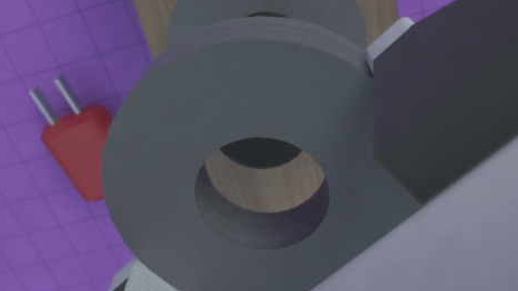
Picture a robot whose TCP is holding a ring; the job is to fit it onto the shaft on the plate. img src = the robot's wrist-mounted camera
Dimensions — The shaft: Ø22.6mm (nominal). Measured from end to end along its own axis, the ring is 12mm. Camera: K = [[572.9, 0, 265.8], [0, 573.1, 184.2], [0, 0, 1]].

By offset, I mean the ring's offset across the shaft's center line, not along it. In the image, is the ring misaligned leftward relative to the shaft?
No

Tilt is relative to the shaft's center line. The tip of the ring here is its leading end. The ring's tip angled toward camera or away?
toward

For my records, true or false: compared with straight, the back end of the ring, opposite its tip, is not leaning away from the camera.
False

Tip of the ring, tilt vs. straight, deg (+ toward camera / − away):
2°

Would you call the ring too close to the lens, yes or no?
No

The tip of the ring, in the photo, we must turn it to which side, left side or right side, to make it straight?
left
